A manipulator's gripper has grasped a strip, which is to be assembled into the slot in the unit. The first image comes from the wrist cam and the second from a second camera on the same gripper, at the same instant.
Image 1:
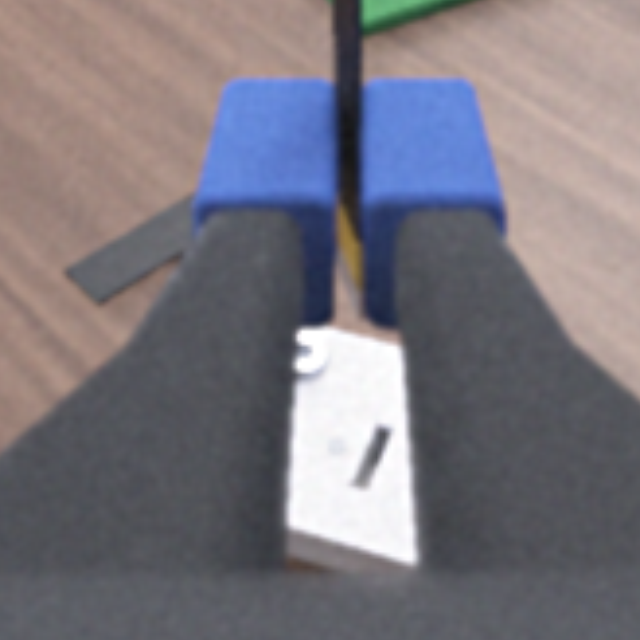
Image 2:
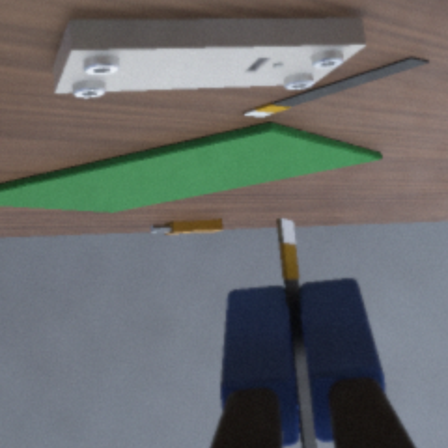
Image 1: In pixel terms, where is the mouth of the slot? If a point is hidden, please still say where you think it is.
(372, 456)
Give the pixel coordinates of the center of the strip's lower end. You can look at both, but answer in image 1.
(351, 290)
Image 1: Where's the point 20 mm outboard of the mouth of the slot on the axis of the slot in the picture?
(367, 328)
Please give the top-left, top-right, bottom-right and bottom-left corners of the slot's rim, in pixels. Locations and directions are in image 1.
(377, 424), (393, 429), (367, 490), (350, 485)
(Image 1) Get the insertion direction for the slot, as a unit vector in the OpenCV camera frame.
[0.03, 0.78, 0.62]
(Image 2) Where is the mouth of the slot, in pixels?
(257, 64)
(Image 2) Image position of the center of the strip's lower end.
(284, 220)
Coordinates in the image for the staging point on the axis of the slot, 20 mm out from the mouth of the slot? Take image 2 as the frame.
(271, 172)
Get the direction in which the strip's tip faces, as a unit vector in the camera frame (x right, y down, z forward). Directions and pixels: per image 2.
[-0.11, -0.96, 0.26]
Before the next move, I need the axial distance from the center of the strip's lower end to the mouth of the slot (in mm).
29.1 mm
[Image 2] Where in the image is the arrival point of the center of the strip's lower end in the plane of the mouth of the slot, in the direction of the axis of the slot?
(264, 59)
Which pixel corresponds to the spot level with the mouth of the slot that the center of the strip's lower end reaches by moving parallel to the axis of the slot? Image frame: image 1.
(359, 483)
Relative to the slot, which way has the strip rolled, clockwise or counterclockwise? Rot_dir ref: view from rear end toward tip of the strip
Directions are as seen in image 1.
counterclockwise
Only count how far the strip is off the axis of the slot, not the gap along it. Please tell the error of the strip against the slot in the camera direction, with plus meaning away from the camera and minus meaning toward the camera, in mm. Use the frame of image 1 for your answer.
-3.3 mm
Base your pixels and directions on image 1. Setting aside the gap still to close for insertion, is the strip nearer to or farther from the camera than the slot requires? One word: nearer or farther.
nearer
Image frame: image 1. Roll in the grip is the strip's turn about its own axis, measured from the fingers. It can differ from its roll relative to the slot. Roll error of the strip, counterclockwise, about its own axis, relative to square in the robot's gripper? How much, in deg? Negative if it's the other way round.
+16
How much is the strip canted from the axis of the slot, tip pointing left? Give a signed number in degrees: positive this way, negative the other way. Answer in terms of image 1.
+1
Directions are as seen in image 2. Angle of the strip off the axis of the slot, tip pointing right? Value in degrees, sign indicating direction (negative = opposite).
+1
